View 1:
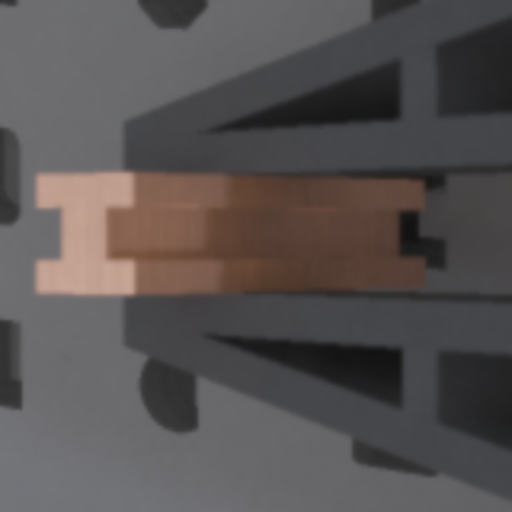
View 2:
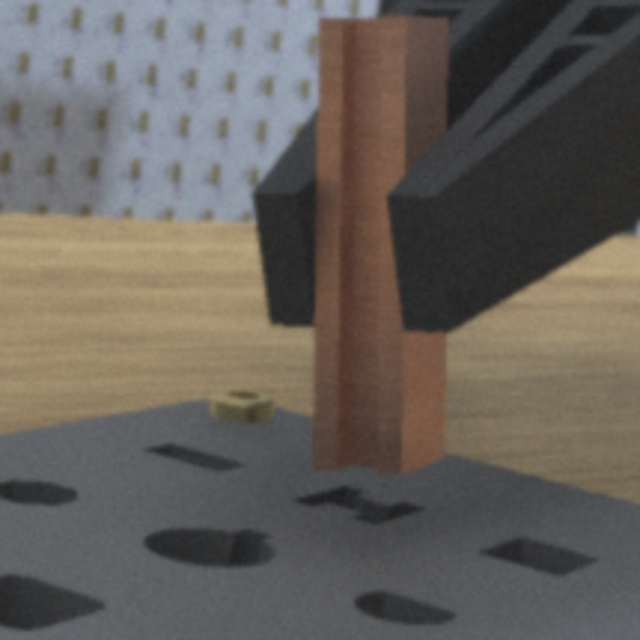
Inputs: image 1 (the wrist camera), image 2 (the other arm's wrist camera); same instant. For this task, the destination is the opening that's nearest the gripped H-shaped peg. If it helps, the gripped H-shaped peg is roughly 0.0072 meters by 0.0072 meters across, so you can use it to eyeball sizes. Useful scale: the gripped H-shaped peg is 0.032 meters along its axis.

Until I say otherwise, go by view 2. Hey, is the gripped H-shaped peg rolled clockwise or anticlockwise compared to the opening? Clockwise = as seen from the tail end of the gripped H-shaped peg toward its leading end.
anticlockwise
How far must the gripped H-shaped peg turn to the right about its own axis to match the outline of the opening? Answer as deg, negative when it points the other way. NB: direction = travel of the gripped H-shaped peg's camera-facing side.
-5
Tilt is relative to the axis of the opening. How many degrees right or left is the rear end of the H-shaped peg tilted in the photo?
9° left.
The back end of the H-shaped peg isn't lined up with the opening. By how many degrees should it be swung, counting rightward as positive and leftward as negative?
+9°
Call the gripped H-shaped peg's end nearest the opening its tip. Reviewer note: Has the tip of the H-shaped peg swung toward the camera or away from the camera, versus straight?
The tip has swung 2° toward the camera.
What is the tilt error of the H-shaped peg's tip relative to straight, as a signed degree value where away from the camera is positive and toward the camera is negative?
-2°
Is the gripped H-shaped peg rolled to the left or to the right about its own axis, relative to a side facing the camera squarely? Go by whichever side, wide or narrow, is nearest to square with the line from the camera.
left
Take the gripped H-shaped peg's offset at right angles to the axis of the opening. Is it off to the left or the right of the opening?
right
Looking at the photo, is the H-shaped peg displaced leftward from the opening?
No
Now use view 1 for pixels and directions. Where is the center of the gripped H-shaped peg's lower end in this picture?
(377, 233)
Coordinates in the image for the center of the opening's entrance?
(396, 212)
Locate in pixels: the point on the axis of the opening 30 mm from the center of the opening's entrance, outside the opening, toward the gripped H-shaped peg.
(148, 283)
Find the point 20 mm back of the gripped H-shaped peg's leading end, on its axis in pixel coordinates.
(204, 233)
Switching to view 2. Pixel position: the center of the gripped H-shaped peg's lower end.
(379, 462)
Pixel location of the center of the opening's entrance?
(359, 504)
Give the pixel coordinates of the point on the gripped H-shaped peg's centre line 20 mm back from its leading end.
(382, 183)
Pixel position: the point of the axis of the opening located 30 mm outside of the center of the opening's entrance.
(423, 92)
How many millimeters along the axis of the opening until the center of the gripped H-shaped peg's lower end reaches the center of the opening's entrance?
3 mm
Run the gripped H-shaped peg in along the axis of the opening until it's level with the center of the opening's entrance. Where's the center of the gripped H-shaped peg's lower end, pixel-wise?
(373, 507)
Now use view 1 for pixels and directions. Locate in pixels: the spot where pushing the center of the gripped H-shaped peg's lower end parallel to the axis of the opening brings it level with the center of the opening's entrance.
(400, 227)
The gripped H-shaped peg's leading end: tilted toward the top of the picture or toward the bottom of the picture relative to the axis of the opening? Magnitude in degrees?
down, 9 degrees
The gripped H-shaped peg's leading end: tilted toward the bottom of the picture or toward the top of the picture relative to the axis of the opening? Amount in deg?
down, 9 degrees
